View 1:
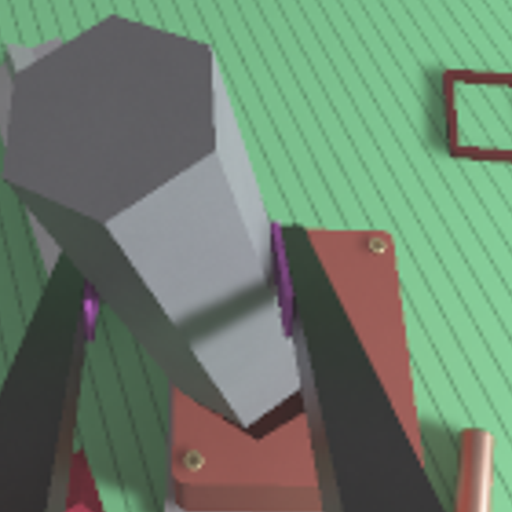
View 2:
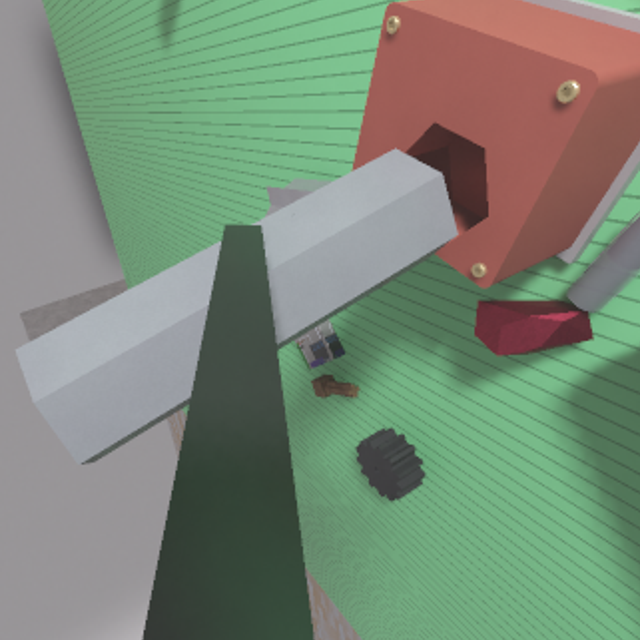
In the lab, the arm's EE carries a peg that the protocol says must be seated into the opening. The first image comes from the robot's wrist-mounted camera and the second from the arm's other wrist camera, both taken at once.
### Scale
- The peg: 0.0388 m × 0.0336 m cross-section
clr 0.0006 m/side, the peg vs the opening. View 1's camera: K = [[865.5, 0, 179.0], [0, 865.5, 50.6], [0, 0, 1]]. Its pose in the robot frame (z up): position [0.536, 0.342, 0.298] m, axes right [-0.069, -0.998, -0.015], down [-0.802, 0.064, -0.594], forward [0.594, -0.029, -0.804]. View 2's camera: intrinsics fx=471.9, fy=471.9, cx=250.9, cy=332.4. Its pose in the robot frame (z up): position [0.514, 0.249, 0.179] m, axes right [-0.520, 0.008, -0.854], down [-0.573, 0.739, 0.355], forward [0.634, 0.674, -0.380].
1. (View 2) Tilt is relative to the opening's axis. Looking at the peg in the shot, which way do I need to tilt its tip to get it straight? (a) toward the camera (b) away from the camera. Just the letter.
b
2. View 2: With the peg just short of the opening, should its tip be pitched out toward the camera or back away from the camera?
Back away from the camera
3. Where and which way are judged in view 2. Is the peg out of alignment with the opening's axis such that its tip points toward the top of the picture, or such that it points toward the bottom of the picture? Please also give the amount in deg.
up, 9 degrees
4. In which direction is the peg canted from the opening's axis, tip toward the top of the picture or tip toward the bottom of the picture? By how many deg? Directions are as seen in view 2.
up, 9 degrees
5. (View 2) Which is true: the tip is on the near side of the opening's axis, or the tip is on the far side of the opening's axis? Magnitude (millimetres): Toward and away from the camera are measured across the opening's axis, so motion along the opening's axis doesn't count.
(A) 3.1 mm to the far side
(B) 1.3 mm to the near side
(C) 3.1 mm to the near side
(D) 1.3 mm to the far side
A
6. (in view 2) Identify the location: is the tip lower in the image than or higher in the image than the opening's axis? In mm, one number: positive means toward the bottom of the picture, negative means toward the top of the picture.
+3.1
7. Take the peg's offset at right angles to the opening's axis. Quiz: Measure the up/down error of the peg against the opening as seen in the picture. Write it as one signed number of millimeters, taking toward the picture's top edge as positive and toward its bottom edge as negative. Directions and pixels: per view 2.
-3.1 mm
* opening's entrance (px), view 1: (255, 364)
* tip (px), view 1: (241, 351)
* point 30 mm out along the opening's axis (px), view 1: (261, 328)
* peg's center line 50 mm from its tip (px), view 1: (204, 285)
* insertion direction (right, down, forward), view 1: [0.01, 0.59, 0.80]
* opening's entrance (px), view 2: (440, 186)
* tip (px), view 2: (412, 206)
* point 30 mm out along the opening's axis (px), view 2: (371, 209)
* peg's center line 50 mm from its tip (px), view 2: (288, 277)
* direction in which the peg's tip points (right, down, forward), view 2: [0.84, -0.50, 0.23]
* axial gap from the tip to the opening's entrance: 10.7 mm
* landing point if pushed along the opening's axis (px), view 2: (435, 198)
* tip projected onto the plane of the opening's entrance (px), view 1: (239, 363)
